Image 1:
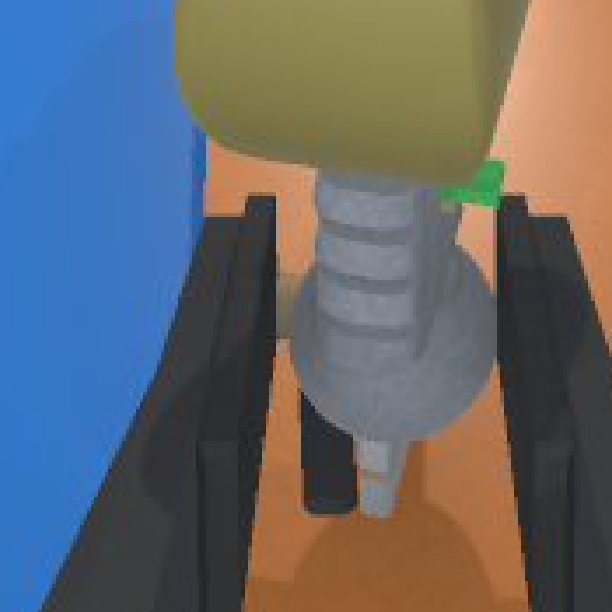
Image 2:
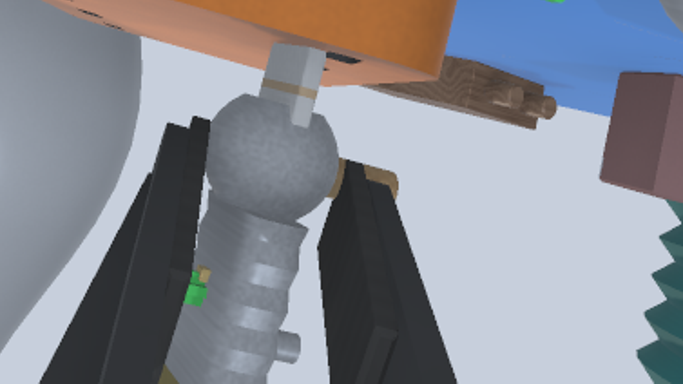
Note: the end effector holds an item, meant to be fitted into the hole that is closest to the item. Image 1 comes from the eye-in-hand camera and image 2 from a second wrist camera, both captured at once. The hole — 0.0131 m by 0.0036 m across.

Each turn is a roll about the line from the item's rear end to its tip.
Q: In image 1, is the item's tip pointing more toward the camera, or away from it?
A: away

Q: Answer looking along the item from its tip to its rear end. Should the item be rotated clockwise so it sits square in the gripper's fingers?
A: yes

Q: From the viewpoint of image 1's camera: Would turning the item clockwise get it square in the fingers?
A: no
